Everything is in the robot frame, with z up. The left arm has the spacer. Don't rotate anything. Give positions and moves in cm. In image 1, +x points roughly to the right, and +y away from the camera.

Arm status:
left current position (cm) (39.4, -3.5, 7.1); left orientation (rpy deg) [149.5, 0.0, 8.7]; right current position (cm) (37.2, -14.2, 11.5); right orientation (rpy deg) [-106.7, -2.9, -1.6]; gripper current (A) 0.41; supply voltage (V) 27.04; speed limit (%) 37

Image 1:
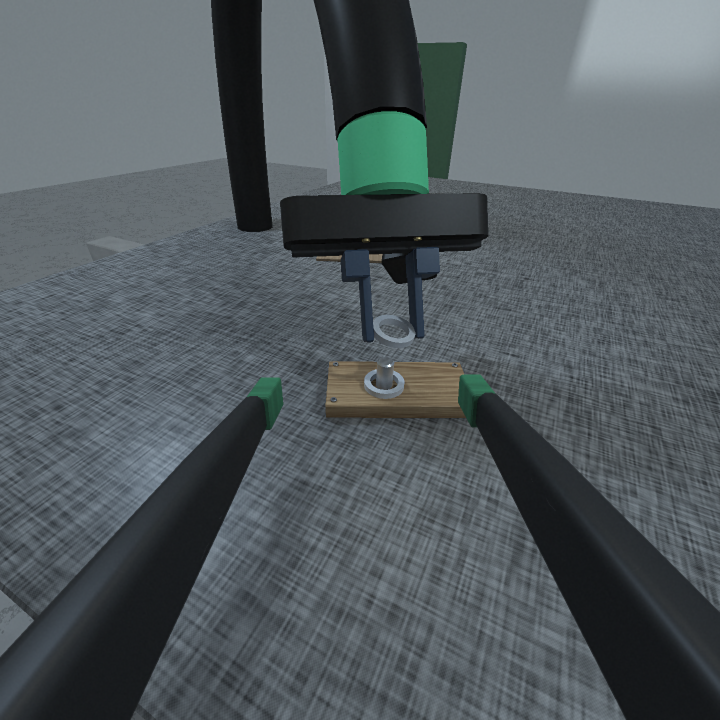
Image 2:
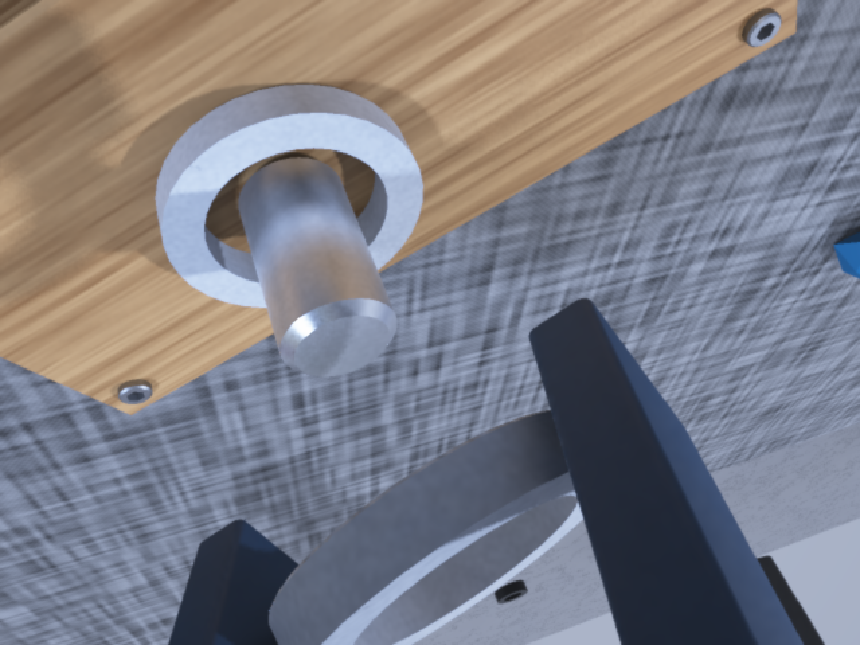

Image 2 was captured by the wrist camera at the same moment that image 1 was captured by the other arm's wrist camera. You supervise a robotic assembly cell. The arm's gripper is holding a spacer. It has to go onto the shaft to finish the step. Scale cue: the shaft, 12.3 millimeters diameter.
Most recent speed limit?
37%
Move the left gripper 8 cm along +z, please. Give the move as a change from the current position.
(0.0, 0.0, 8.0)
